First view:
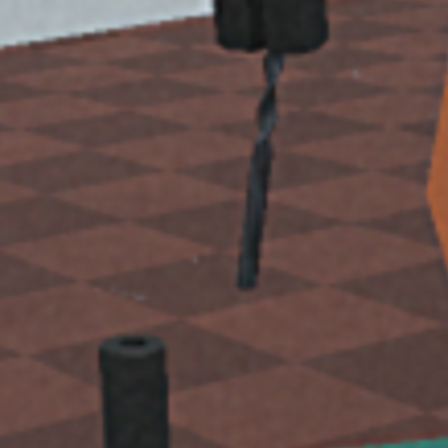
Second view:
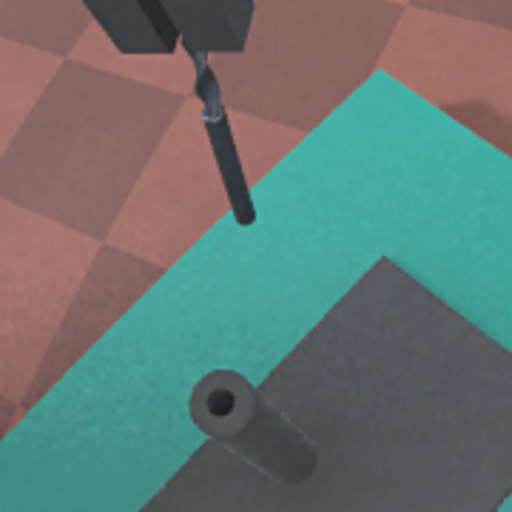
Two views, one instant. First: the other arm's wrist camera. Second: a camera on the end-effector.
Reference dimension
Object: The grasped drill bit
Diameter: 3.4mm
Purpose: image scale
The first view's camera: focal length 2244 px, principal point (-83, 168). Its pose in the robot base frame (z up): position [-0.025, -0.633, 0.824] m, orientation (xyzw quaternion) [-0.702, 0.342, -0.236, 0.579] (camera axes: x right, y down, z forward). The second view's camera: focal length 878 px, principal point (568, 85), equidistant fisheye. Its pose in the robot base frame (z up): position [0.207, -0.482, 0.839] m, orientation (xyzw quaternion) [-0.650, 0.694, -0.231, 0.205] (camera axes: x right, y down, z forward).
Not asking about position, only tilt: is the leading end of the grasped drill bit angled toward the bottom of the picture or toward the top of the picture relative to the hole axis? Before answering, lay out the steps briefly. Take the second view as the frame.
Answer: Leading end at (246, 218)
30 mm back along its center line: (204, 79)
If it were straight, that would be at (180, 108)
The difference has a component of 33.0 px toward the top of the picture
At about 6.6 px/mm, that's 33.0 / 6.6 = 5.0 mm
Its tail end leans asin(5.0 / 30) = 10° that way, so its leading end points toward the bottom of the picture
Final answer: down
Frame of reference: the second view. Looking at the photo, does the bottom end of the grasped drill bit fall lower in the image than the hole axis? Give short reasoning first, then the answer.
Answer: Leading end at (246, 218), hole at (220, 402)
Gap along the axis ≈ 1.5 mm
Pushed straight in, it lands at (249, 223)
Its miss has a component of 181.8 px toward the top of the picture
Scale that way ≈ 6.26 px/mm
Offset = 181.8 / 6.26 = 29.0 mm
Final answer: no
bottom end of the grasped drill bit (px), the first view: (245, 288)
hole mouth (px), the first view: (132, 343)
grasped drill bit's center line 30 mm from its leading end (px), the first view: (268, 105)
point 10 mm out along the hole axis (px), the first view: (129, 280)
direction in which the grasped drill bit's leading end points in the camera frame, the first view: [-0.10, 0.98, 0.15]
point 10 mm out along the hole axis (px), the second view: (195, 381)
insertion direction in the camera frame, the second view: [-0.01, 0.59, 0.81]
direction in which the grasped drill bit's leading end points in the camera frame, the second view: [-0.08, 0.71, 0.70]
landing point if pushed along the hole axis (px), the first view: (245, 297)
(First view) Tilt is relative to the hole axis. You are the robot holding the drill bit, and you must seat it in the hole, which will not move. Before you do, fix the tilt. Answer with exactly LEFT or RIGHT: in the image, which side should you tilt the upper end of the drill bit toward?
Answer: LEFT
